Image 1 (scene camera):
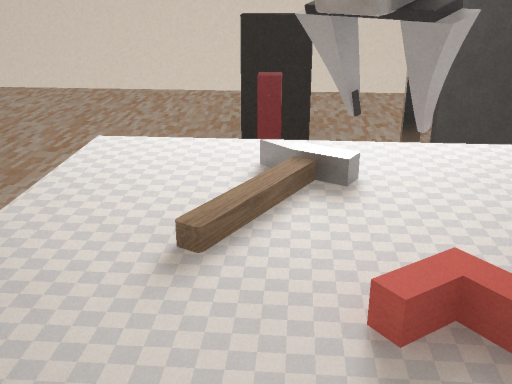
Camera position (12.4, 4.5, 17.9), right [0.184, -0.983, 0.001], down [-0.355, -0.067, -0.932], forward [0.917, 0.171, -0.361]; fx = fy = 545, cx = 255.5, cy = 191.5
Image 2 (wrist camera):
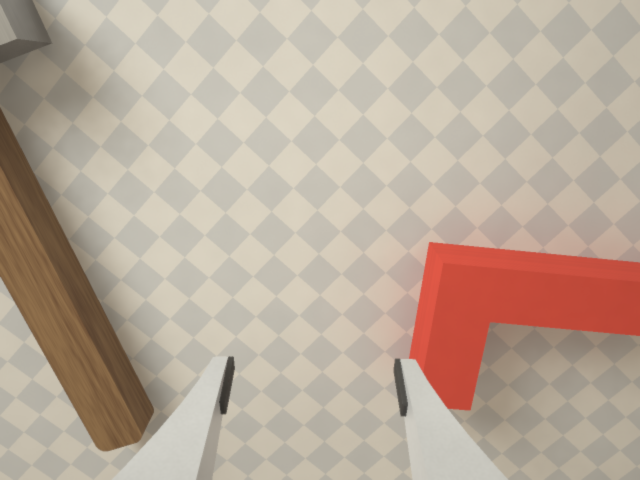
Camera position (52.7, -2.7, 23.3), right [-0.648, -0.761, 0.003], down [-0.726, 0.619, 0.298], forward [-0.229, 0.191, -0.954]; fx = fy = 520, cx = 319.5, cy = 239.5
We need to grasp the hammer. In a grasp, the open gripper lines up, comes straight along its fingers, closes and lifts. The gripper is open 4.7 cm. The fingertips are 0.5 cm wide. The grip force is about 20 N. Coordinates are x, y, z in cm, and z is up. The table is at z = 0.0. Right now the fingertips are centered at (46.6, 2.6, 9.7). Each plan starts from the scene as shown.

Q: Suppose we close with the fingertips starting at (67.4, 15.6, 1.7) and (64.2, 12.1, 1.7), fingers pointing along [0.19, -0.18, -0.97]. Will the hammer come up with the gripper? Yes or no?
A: No

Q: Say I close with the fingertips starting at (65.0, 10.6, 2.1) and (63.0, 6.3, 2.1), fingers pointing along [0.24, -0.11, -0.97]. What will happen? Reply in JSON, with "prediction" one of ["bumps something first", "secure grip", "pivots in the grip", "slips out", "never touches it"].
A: {"prediction": "bumps something first"}
